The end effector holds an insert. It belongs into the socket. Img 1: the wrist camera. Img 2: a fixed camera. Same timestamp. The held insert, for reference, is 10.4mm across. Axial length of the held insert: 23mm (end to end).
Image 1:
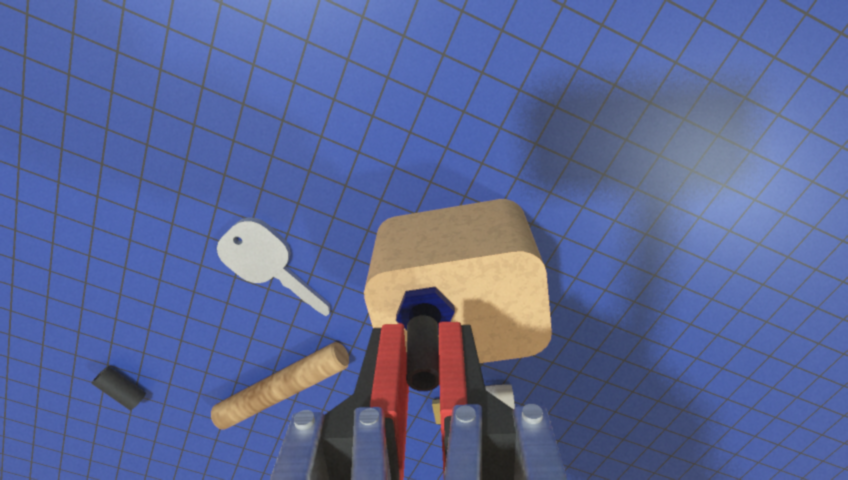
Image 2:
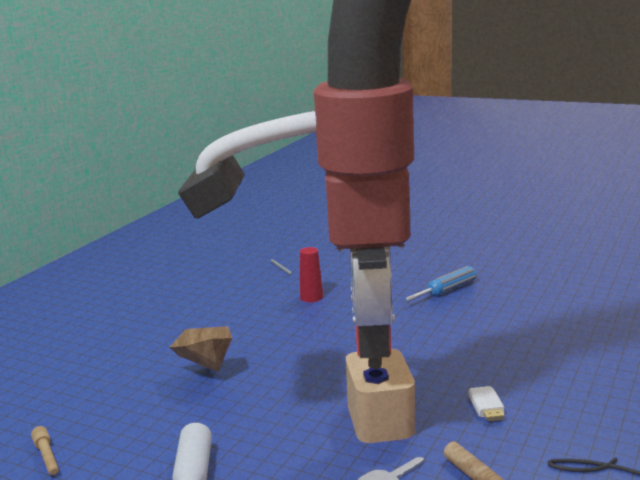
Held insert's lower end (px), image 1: (422, 327)
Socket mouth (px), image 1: (425, 316)
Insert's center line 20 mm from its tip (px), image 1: (423, 373)
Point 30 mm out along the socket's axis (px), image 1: (423, 378)
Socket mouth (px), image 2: (375, 373)
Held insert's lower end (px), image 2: (374, 365)
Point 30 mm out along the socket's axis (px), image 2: (374, 337)
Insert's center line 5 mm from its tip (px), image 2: (375, 359)
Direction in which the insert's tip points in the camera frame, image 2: [-0.04, 0.95, 0.32]
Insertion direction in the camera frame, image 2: [0.05, 0.93, 0.35]
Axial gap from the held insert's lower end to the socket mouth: 6.8 mm
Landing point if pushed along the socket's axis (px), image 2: (375, 373)
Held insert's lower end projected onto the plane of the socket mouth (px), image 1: (422, 315)

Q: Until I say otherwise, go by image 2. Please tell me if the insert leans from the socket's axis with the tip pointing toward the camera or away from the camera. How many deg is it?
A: Toward, 1.9°

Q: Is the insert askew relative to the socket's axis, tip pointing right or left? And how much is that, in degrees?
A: Left, 5.0°

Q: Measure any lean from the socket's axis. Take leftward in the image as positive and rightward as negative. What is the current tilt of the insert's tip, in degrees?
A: 5.0°

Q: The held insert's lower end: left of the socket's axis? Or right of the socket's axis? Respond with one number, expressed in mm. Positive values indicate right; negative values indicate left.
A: -0.6

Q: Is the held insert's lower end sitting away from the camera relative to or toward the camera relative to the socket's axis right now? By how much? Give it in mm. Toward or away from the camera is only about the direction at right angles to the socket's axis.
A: Toward, 0.7 mm

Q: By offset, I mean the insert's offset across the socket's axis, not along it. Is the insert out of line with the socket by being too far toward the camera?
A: Yes

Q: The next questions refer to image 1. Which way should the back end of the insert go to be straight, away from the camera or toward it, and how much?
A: Toward the camera, 4.9 degrees.
